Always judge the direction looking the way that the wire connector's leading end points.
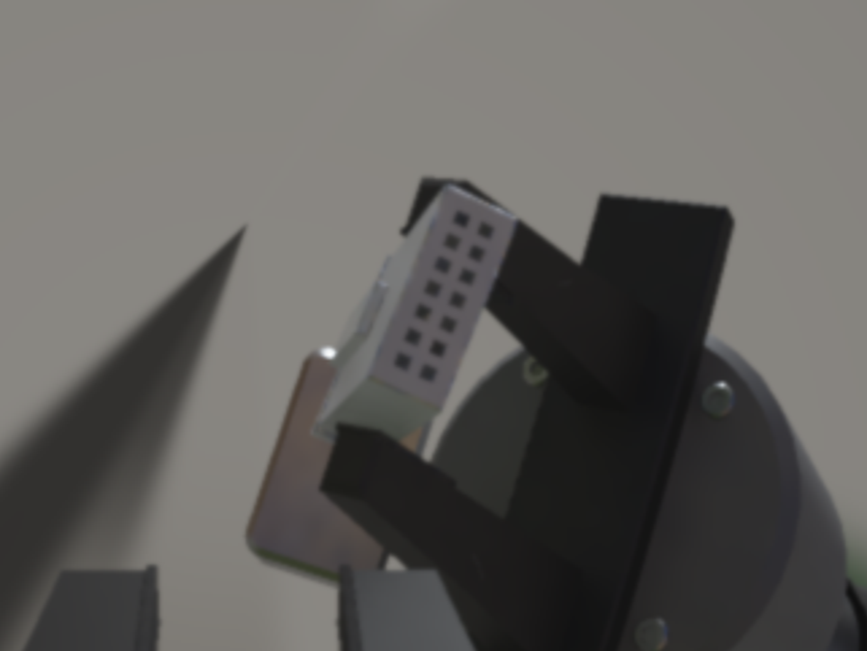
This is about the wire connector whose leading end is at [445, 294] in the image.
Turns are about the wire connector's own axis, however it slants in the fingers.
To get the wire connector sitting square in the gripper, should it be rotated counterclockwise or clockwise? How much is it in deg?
Clockwise, 5°
